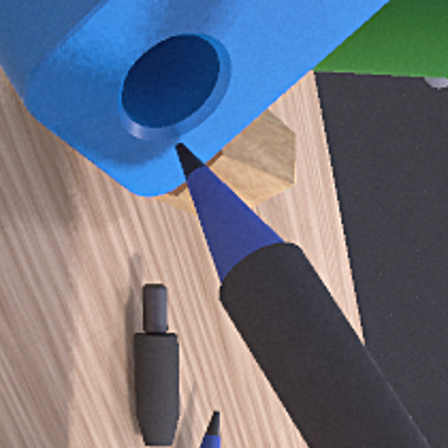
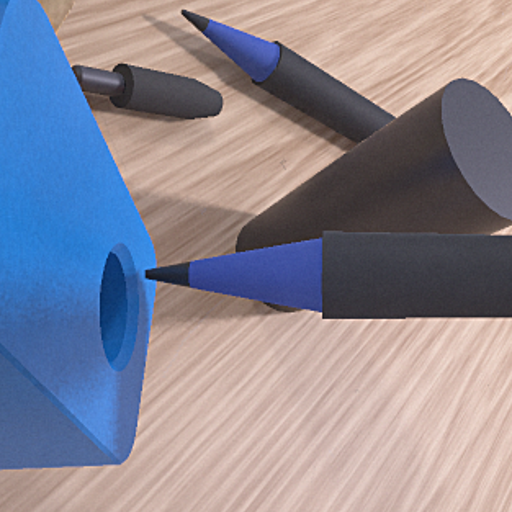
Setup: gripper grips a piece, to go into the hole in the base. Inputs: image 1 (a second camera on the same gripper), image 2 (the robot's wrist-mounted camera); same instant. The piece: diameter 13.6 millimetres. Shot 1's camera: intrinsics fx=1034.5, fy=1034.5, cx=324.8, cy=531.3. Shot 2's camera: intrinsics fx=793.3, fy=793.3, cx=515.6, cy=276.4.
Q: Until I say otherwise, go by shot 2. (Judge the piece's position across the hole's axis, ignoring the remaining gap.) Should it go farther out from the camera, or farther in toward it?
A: Farther in toward the camera, 8 mm.
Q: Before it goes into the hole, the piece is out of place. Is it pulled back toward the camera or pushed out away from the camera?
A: Pushed out
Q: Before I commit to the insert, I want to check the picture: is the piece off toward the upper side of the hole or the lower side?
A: It's off toward the upper side in the picture.
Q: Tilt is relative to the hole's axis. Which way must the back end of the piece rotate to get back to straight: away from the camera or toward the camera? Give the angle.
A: Toward the camera, 2°
